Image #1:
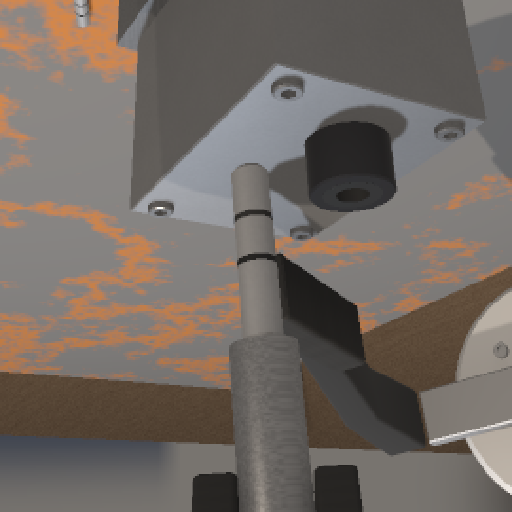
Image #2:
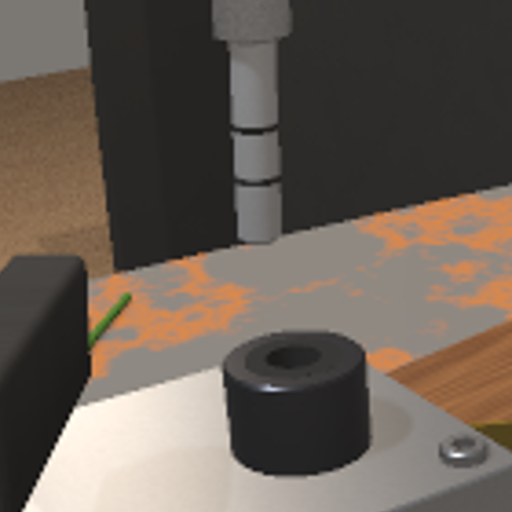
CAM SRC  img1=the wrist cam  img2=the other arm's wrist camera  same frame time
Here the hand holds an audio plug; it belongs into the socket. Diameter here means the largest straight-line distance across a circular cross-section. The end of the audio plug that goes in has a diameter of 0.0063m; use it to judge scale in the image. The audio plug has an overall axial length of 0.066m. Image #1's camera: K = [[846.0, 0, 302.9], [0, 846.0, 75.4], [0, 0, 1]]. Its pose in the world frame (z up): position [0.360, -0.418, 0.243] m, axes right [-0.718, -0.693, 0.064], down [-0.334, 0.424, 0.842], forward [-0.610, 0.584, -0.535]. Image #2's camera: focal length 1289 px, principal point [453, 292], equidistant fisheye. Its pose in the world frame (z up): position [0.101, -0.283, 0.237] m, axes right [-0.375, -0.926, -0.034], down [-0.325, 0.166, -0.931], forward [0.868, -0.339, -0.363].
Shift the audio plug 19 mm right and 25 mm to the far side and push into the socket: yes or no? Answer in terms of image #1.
No. Tilt the audio plug's rear end 2 deg left, pivoting on its tip. Then make that move, and slide it straight in.
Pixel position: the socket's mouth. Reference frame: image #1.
[352, 195]
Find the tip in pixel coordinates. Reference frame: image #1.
[249, 168]
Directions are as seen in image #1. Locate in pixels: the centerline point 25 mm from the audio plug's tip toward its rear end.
[261, 312]
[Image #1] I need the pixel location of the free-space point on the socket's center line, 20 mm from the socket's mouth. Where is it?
[363, 292]
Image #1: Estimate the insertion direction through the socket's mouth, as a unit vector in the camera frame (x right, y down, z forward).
[-0.06, -0.84, 0.54]
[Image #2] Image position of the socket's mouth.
[293, 357]
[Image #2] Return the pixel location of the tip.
[260, 240]
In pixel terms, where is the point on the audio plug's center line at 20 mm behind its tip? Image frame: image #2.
[254, 104]
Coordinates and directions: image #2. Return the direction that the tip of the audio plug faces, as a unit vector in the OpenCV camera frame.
[-0.01, 0.93, 0.38]
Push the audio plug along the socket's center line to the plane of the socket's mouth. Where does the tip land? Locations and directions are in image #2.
[263, 272]
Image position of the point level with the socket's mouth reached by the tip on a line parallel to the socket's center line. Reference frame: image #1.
[248, 143]
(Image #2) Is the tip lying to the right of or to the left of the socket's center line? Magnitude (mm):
3 mm left
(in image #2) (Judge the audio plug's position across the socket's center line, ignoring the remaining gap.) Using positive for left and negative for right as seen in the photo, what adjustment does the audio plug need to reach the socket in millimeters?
-3 mm
